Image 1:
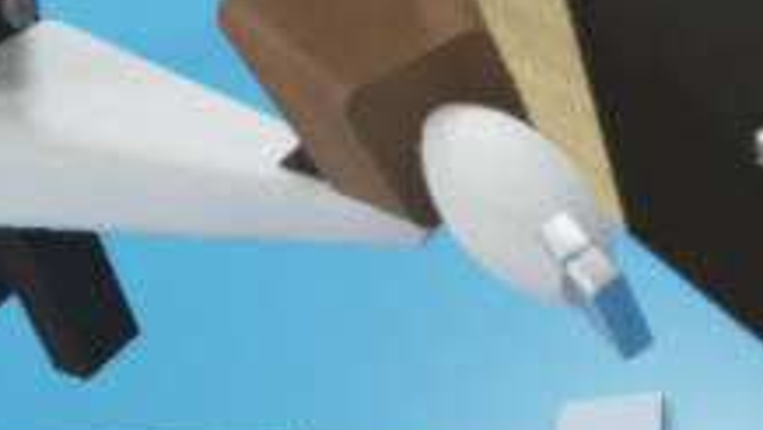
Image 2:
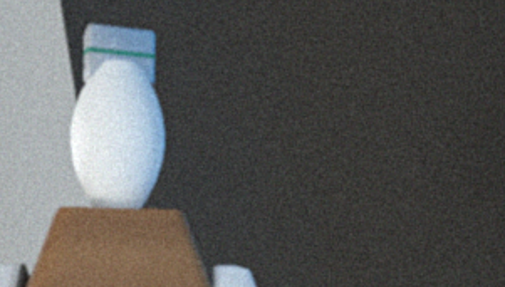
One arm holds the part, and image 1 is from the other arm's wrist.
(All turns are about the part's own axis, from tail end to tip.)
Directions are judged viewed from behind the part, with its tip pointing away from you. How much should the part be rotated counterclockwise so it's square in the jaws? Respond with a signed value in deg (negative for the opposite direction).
15.9
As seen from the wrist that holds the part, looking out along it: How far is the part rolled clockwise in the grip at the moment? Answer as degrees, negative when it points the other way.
15.9
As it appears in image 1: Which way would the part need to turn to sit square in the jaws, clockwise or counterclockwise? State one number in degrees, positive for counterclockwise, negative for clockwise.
-15.9
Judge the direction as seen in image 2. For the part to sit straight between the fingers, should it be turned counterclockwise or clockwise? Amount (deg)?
Counterclockwise, 15.9 deg
